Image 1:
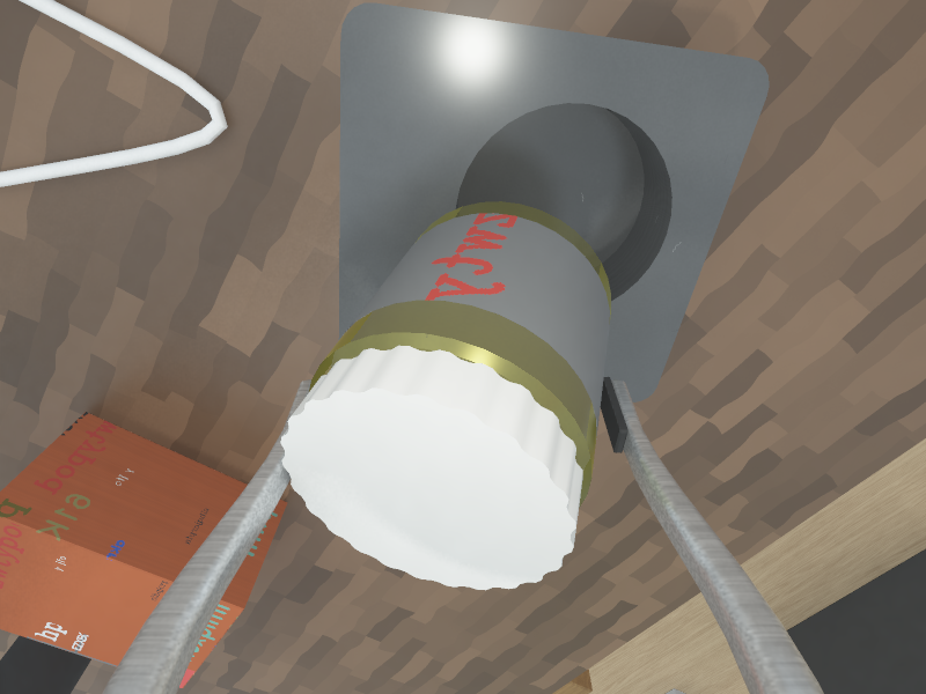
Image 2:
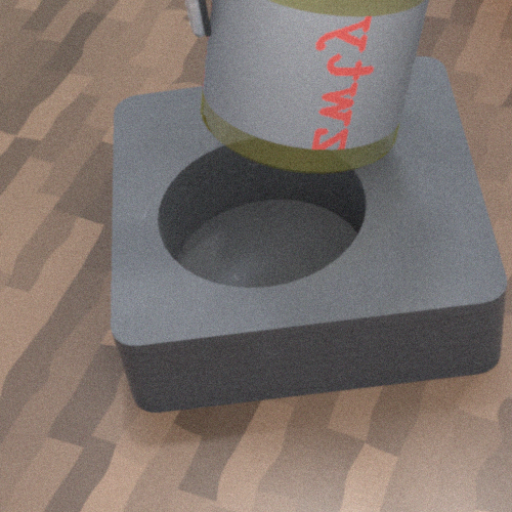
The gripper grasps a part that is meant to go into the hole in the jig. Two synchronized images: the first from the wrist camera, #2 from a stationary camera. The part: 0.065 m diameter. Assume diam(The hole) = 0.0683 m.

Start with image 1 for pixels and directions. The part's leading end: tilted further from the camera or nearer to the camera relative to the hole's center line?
nearer
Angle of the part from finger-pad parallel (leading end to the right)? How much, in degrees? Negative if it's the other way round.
16
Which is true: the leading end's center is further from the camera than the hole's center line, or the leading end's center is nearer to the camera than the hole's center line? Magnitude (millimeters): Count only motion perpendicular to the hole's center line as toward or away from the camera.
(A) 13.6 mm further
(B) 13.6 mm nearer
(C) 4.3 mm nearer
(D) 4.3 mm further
A
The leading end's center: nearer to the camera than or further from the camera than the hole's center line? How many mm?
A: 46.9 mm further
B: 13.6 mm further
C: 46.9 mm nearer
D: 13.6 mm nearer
B
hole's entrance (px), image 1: [562, 220]
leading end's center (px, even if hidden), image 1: [504, 298]
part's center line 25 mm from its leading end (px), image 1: [485, 345]
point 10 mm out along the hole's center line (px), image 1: [567, 230]
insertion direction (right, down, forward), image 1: [0.02, -0.50, 0.87]
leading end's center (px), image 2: [297, 123]
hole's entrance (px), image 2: [261, 208]
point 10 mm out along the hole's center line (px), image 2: [257, 186]
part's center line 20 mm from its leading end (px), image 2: [307, 68]
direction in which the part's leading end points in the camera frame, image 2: [-0.11, 0.78, 0.62]
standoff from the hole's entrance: 14.2 mm
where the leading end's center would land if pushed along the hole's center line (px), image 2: [301, 154]
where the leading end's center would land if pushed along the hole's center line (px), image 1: [502, 280]
